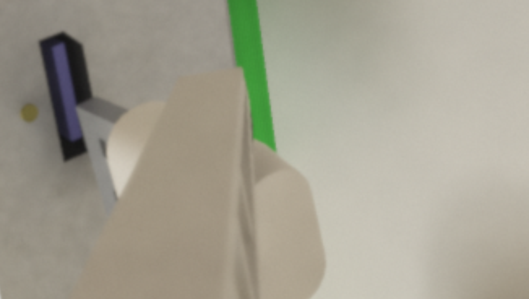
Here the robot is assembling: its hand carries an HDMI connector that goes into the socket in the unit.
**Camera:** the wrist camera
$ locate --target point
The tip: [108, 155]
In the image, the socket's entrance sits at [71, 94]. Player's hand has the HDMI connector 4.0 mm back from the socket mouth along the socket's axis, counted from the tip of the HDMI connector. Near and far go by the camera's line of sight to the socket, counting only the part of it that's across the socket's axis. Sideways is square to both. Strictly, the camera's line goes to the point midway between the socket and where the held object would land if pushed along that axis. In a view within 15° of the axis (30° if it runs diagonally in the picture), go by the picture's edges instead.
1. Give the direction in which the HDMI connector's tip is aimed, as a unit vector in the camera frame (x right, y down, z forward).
[-0.55, -0.26, 0.79]
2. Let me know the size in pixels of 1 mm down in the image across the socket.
9.3
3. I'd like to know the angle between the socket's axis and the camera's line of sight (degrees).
34.8 degrees
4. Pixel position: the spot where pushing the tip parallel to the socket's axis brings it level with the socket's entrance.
[89, 144]
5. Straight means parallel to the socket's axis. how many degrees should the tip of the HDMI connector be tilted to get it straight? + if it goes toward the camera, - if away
+2.8°
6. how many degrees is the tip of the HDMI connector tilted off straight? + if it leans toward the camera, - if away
-2.8°
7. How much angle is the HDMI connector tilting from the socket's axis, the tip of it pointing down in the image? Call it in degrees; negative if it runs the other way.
2.5
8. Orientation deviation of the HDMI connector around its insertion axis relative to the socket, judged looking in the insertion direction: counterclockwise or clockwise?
counterclockwise
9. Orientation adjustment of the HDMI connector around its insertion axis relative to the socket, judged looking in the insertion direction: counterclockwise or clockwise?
clockwise
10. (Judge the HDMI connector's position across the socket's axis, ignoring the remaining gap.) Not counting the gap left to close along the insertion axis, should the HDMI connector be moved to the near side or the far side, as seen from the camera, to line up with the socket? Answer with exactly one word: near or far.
near
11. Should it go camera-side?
Yes.
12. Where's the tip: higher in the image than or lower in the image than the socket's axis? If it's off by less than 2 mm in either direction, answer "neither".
Lower
